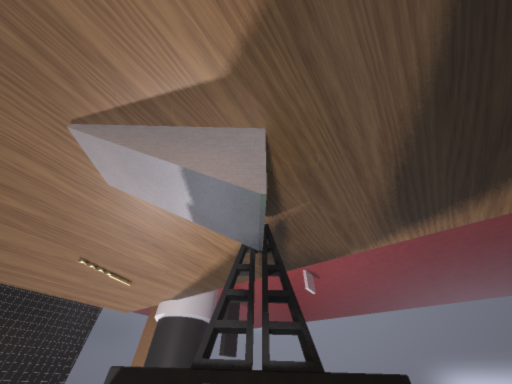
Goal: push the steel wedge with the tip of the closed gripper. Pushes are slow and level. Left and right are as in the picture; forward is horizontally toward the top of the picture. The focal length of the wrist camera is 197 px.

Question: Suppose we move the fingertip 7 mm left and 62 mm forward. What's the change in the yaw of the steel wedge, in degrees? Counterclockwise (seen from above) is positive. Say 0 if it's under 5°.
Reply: 29
